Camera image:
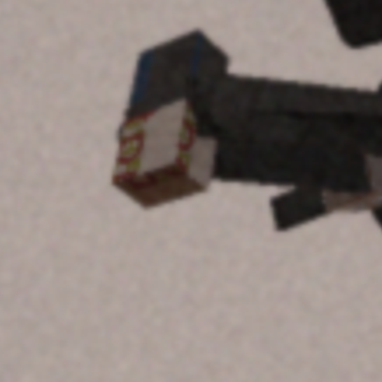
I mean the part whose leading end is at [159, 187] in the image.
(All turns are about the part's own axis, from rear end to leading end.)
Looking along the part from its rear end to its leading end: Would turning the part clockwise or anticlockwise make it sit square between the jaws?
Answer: clockwise
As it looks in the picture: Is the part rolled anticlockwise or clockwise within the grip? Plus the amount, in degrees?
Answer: 7.7° clockwise
